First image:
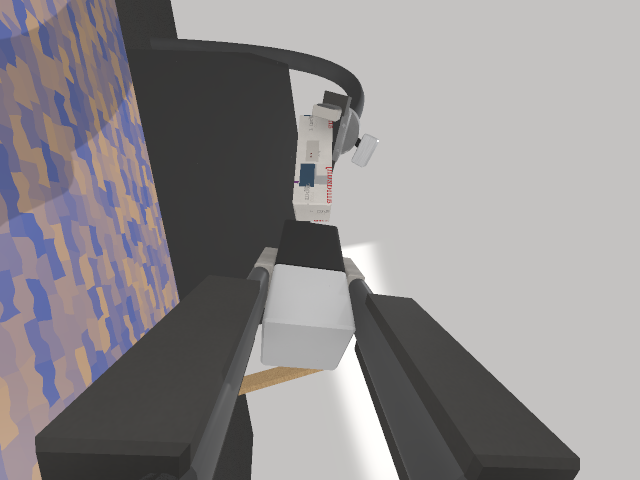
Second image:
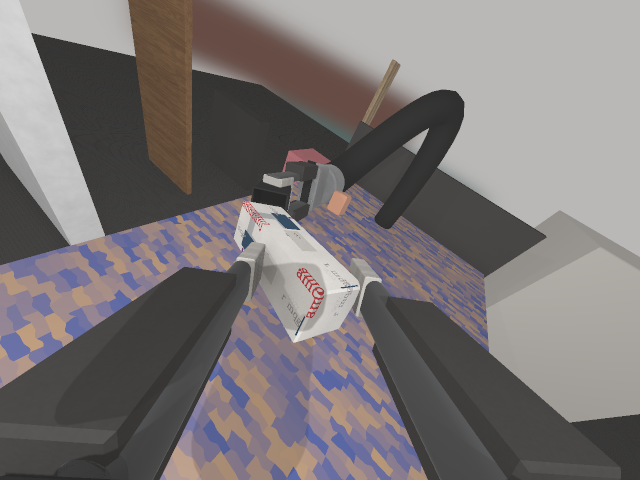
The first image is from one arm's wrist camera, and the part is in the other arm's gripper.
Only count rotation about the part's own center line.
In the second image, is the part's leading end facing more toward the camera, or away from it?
away

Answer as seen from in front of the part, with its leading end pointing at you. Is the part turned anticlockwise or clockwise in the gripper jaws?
anticlockwise

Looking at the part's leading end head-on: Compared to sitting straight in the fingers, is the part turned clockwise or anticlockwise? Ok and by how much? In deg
anticlockwise, 13°

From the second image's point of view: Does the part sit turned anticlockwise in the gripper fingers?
no

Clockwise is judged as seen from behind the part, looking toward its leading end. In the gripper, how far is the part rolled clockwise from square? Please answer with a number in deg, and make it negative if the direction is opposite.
+13
